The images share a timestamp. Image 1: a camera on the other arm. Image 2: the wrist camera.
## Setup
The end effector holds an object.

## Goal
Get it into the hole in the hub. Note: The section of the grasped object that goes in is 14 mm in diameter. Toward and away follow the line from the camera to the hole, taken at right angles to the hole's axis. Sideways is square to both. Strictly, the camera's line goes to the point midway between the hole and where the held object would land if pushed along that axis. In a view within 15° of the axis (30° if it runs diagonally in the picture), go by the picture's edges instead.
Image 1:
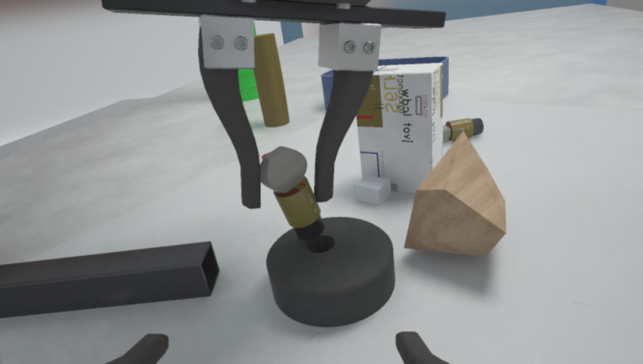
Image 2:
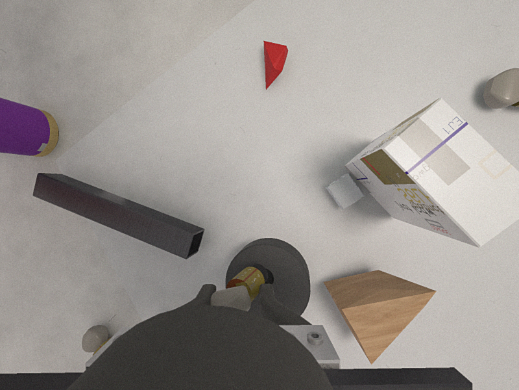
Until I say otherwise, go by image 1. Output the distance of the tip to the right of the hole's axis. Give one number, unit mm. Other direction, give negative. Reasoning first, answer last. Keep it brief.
Tip at (311,230), hole at (320,243)
Gap along the axis ≈ 5.3 mm
Pushed straight in, it lands at (312,239)
Its miss has a component of 7.3 px to the left
Scale that way ≈ 2.1 px/mm
Offset = 7.3 / 2.1 = 3.5 mm
Final answer: -3.5
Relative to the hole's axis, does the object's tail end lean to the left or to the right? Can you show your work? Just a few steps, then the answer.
Tip at (311,230)
30 mm back along its center line: (287,180)
If it were straight, that would be at (301,173)
The difference has a component of 14.3 px to the left
At about 2.29 px/mm, that's 14.3 / 2.29 = 6.2 mm
Its tail end leans asin(6.2 / 30) = 12° that way, so its tip points to the right
Final answer: left
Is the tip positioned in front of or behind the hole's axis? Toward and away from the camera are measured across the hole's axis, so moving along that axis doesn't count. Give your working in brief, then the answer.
Image 1: tip at (311,230), hole at (320,243)
Image 2: tip at (258,273), hole at (263,278)
Let g be the gap along the axis, d the offset away from image 1's camera, and s the offset to the right in image 1
s ≈ -3.5 mm
In image 1 it looks 6.8 mm out along the axis: 0.83 g + 0.56 d + 0.01 s = 6.8
In image 2 it looks -1.3 mm out along the axis: 0.41 g - 0.9 d - 0.15 s = -1.3
Solving: g = 5.3 mm, d = 4.4 mm
Final answer: behind
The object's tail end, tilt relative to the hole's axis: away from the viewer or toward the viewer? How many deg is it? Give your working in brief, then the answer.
Tip at (311,230)
30 mm back along its center line: (287,180)
If it were straight, that would be at (301,173)
The difference has a component of 2.6 px toward the viewer
At about 0.92 px/mm, that's 2.6 / 0.92 = 2.8 mm
Its tail end leans asin(2.8 / 30) = 5° that way, so its tip points away from the viewer
Final answer: 5° toward
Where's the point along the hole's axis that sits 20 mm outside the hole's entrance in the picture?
(314,206)
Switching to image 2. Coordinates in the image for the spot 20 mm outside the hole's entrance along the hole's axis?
(257,291)
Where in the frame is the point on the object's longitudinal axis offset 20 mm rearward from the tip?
(244,287)
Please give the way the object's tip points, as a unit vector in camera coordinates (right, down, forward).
[0.39, -0.08, 0.92]
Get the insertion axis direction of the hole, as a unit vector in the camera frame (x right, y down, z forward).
[0.18, -0.04, 0.98]
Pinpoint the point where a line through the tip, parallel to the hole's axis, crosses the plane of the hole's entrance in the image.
(259,270)
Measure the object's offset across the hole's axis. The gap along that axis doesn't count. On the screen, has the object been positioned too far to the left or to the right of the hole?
It has been positioned too far to the left.
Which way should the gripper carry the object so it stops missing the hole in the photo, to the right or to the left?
It should carry it to the right.
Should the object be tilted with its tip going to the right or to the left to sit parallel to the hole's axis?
left
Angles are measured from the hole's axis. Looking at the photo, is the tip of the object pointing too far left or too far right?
It's pointing too far right.
